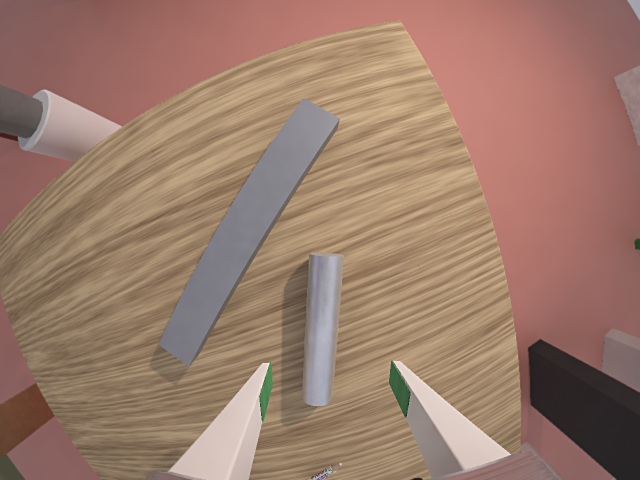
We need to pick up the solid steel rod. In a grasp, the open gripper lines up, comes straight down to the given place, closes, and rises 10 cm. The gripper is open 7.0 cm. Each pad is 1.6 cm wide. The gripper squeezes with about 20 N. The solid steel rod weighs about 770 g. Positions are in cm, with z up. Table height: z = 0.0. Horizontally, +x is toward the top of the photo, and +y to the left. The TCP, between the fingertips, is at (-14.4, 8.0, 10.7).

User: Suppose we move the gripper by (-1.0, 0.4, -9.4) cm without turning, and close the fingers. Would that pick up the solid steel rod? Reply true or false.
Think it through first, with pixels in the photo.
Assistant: Open fingertips: (283, 332) and (359, 331)
Their height above the table: 1.3 cm
Way in: clear.
The fingers overlap it by 1.7 cm from their tips.
Width at the pads: 3.0 cm
Once gripped, the pads press on it head-on.
Weight: about 770 g
Center of mass: (321, 333), 0.0 cm horizontally from the middle of where it's gripped
The pads can hold that.
Answer: true

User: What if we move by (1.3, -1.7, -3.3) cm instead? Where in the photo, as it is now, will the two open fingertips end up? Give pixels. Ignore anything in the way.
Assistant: (302, 333) and (402, 331)

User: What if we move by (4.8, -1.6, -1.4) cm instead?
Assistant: (298, 290) and (413, 288)

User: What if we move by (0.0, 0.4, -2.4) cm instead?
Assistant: (270, 355) and (374, 355)
